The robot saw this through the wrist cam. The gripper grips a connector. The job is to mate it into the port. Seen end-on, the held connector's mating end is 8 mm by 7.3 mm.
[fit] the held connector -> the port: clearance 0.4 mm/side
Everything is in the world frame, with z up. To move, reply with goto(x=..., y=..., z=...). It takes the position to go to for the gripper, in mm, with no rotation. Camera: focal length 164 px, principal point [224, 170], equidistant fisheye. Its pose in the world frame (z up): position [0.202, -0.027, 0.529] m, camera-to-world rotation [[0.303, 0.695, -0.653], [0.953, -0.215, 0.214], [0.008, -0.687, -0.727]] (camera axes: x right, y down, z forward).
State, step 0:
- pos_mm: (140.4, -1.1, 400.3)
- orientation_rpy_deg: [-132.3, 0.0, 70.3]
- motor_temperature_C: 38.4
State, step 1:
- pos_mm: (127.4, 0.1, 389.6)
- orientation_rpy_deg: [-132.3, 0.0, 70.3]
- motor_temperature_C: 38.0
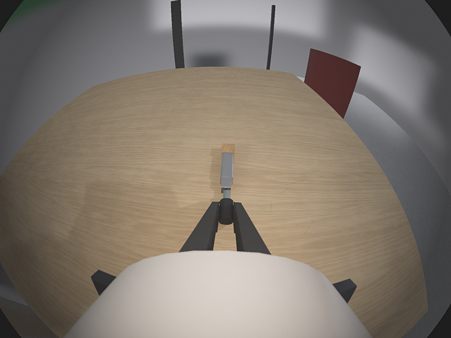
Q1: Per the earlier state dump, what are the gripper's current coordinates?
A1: (127.4, 0.1, 389.6)
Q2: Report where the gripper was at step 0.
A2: (140.4, -1.1, 400.3)
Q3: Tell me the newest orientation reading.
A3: [-132.3, 0.0, 70.3]
